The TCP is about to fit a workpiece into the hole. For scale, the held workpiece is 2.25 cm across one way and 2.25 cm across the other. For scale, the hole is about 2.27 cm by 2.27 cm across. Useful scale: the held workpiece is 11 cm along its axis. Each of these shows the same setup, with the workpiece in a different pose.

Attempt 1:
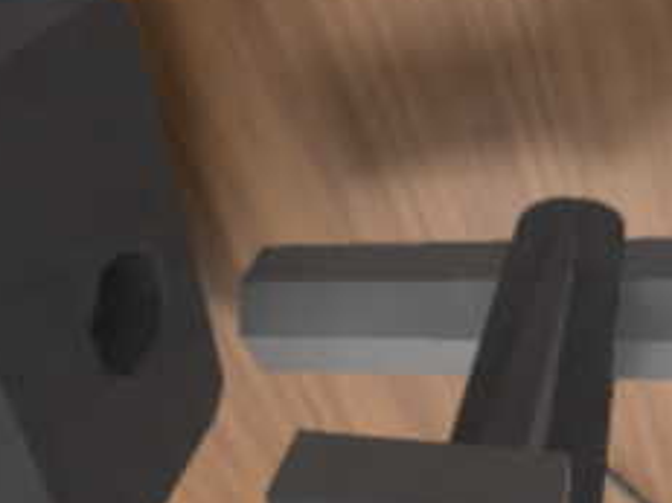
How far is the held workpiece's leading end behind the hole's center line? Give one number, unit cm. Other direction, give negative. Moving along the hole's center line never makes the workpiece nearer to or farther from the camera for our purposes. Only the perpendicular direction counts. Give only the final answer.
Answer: 0.39
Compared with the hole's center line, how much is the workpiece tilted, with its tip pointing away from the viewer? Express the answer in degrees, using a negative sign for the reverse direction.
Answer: 15
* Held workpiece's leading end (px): [279, 306]

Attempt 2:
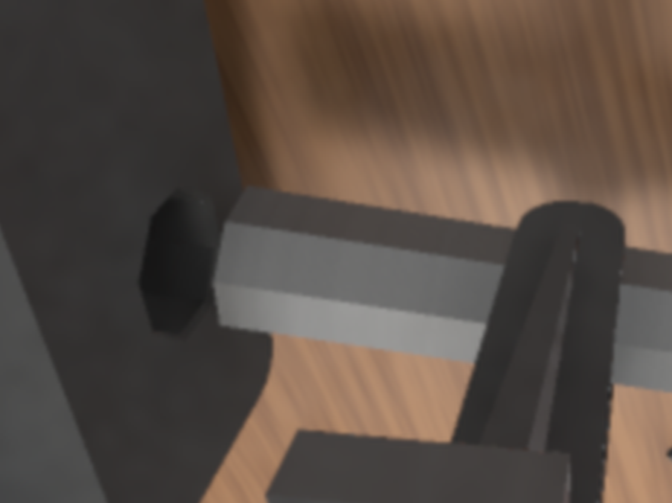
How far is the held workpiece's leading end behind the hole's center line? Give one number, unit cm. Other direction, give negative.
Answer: 0.22
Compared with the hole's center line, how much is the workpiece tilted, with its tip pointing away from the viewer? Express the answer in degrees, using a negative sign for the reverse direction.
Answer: -6
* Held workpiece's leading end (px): [243, 256]

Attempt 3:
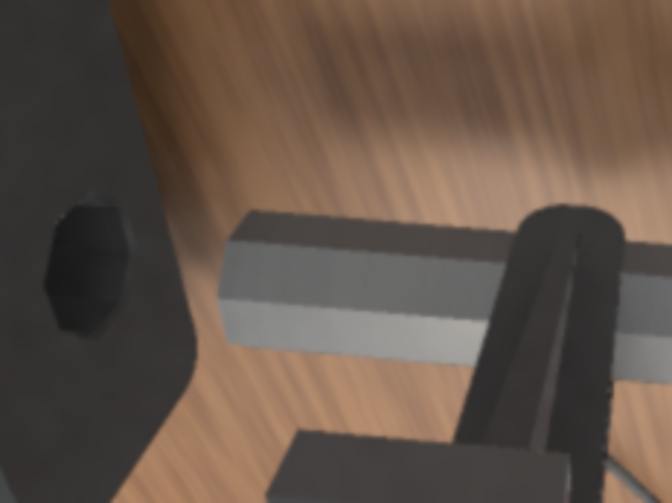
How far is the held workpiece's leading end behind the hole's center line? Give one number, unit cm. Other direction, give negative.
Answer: 0.00
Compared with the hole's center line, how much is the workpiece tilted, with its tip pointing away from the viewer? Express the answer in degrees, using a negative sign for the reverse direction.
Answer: 0
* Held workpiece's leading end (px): [250, 279]

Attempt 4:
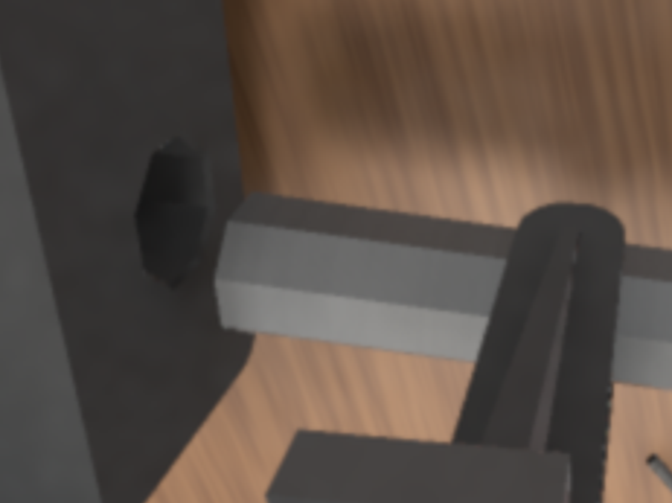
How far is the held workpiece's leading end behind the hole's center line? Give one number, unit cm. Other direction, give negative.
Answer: 0.36
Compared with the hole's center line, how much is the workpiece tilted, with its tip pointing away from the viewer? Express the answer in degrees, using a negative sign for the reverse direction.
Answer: -1
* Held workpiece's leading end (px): [247, 262]

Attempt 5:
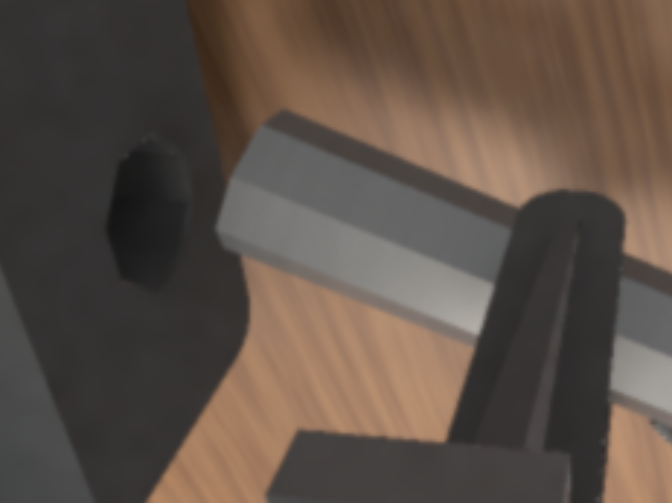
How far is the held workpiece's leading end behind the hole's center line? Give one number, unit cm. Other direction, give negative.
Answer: 0.03
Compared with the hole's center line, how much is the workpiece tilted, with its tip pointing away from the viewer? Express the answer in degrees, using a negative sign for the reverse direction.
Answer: -9
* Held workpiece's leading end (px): [253, 178]

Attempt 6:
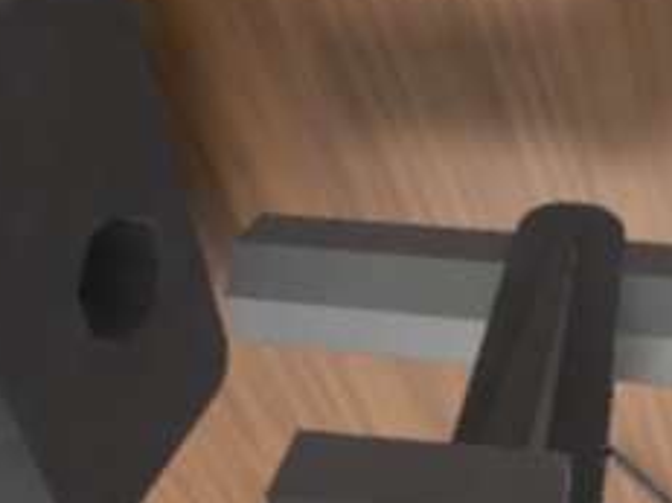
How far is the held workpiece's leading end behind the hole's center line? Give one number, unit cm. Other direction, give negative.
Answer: -0.18
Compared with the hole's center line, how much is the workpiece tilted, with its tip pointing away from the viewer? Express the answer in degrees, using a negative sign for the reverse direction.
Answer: 4
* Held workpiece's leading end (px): [263, 279]

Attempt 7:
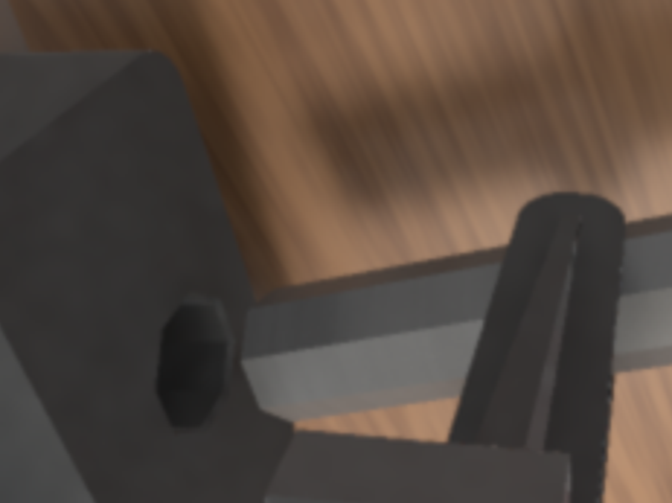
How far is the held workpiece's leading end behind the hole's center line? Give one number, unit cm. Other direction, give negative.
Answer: 0.31
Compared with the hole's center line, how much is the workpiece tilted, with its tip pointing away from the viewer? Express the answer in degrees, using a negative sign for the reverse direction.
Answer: 9
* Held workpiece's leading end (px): [283, 354]

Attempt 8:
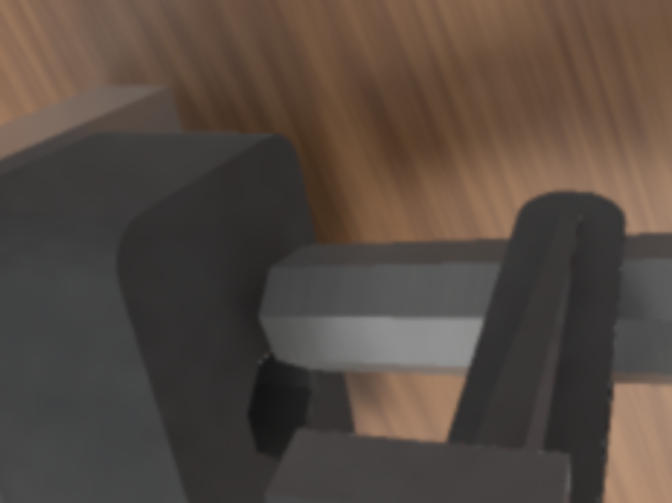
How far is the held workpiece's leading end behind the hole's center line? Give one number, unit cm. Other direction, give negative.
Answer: -1.32
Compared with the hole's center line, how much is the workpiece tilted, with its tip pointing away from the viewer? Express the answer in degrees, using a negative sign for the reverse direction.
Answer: 14
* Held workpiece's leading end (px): [307, 307]
